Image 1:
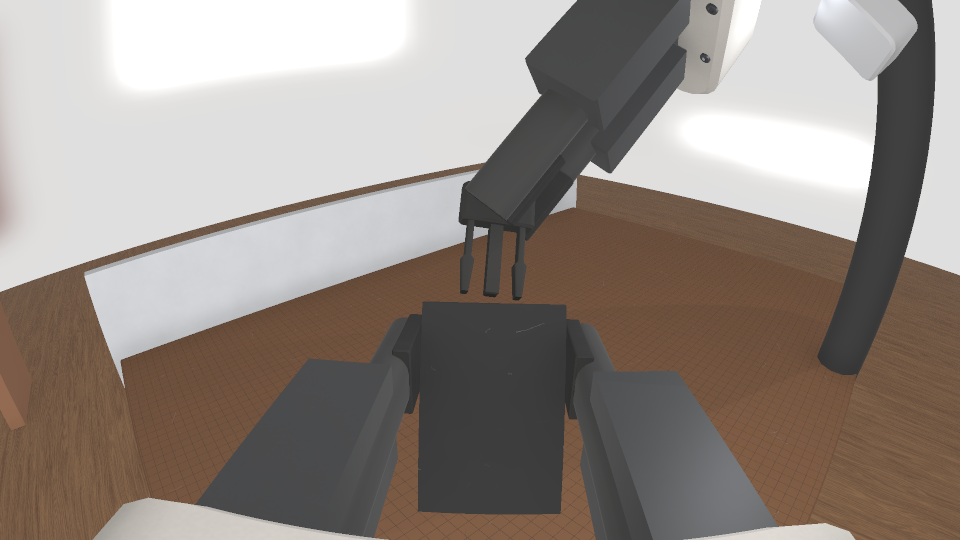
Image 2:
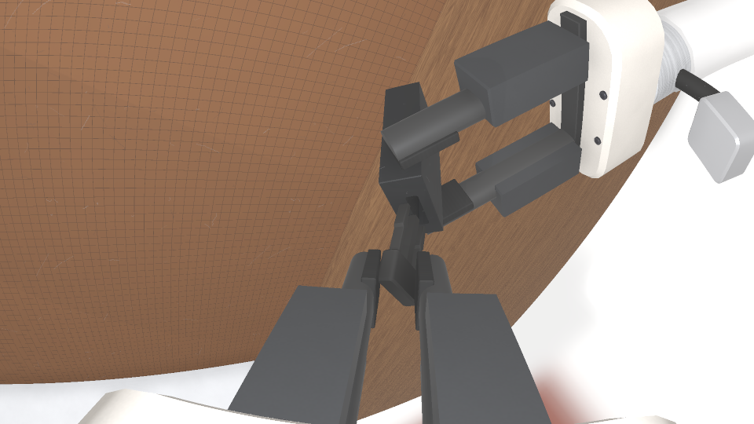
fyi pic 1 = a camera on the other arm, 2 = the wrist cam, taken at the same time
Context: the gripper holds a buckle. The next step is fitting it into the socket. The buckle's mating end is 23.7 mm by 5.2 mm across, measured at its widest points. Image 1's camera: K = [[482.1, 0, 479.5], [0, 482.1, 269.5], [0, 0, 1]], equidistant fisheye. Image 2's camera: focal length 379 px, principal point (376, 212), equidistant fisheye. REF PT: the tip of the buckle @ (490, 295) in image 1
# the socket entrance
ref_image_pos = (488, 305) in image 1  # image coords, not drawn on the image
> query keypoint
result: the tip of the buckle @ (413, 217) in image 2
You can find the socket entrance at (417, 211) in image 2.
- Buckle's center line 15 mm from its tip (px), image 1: (493, 255)
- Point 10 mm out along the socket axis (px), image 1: (489, 276)
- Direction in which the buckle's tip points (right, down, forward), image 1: [-0.08, 0.95, -0.31]
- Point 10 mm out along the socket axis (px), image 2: (417, 228)
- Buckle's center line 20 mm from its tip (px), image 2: (406, 252)
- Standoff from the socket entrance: 3.8 mm
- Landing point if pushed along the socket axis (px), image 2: (413, 210)
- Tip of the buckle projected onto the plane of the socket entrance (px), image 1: (490, 306)
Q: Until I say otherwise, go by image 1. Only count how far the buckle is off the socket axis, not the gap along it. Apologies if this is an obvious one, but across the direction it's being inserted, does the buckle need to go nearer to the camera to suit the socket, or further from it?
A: nearer
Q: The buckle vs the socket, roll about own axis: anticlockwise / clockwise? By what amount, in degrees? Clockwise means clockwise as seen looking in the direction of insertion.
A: 9° anticlockwise
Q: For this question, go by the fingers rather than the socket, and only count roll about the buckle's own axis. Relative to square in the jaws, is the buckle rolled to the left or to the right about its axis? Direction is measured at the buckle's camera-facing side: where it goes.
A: Right
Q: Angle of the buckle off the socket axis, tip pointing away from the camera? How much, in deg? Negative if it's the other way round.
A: -8
